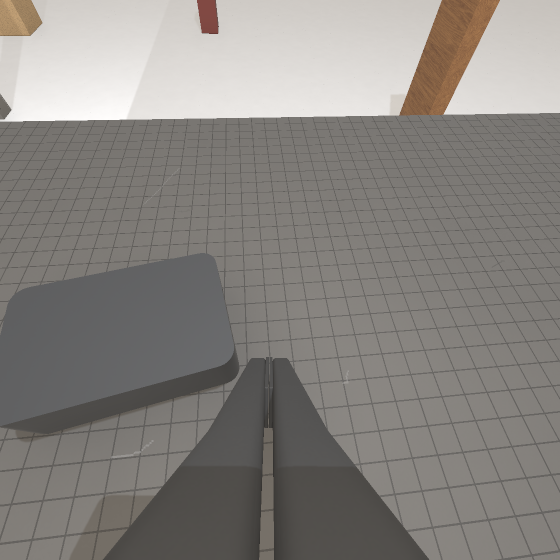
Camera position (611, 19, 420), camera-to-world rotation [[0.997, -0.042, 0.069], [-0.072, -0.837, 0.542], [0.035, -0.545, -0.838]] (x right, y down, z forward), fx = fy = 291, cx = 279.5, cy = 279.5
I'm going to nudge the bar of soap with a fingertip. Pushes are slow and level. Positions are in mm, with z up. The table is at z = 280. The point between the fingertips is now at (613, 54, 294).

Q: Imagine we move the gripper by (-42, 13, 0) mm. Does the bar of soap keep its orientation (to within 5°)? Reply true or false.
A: true

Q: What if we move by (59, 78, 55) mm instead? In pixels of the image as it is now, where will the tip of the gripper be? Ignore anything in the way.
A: (397, 145)

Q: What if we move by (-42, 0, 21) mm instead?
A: (153, 364)

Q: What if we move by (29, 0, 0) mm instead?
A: (335, 368)

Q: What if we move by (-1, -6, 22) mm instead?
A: (267, 370)
